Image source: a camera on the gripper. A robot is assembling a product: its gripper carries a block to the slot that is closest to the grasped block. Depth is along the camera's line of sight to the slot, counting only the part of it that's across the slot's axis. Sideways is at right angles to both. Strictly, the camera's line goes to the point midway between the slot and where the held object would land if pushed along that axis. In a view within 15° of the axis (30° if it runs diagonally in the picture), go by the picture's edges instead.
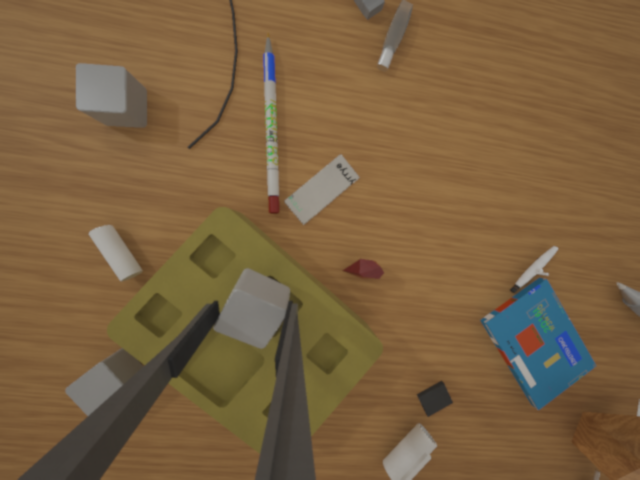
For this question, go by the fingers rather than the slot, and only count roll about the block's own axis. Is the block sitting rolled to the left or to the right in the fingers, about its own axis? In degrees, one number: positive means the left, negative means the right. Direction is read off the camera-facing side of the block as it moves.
-31
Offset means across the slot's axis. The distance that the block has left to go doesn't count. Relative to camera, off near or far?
Near
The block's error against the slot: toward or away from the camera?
Toward
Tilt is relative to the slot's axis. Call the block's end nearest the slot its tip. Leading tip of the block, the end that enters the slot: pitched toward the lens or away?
Toward the lens
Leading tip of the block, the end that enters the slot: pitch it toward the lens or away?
Away
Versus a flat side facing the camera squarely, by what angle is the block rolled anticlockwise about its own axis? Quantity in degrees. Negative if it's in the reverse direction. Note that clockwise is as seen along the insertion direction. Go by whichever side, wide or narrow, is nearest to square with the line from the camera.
-11
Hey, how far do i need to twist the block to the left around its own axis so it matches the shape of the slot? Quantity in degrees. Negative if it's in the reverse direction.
-12
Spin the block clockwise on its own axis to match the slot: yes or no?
Yes
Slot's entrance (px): (271, 306)
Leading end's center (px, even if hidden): (258, 296)
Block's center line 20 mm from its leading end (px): (250, 318)
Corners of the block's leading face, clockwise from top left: (246, 267), (290, 288), (268, 321), (226, 303)
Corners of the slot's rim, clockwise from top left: (269, 273), (304, 303), (273, 339), (237, 309)
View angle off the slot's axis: 18 degrees
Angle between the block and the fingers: 7 degrees
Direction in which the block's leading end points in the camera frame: [-0.05, -0.38, 0.92]
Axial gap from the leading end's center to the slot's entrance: 9.9 mm
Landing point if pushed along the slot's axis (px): (260, 292)
